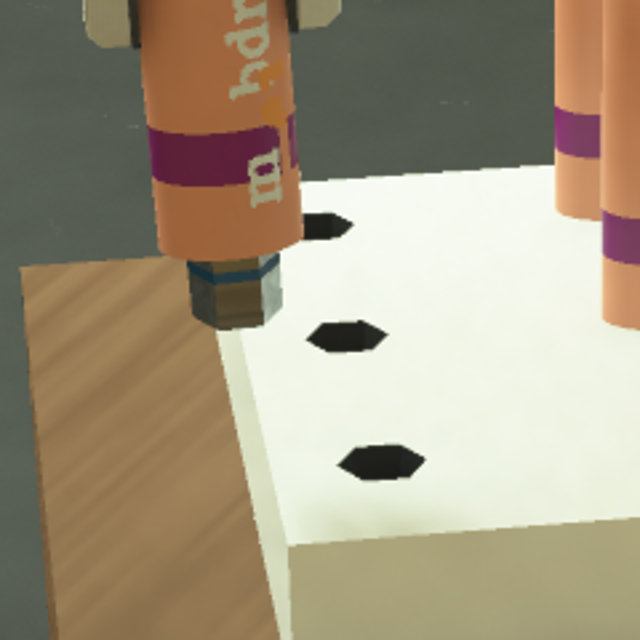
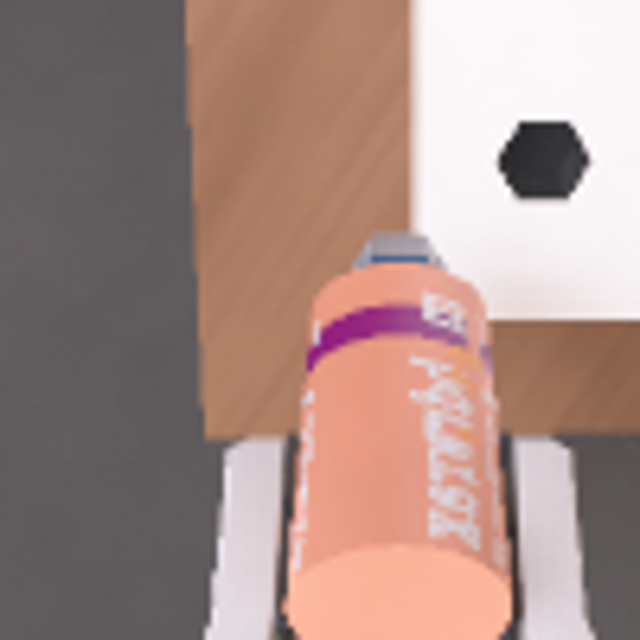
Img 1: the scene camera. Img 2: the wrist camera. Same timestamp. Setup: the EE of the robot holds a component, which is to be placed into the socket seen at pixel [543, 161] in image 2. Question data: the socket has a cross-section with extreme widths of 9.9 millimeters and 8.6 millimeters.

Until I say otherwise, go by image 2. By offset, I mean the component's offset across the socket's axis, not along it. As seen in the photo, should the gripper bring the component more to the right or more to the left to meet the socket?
It should bring it more to the right.
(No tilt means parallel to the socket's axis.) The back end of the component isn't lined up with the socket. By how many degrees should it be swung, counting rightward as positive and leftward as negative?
+2°
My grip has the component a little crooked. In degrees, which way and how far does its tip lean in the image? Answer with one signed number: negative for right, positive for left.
-2°
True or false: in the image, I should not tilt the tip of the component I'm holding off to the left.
False
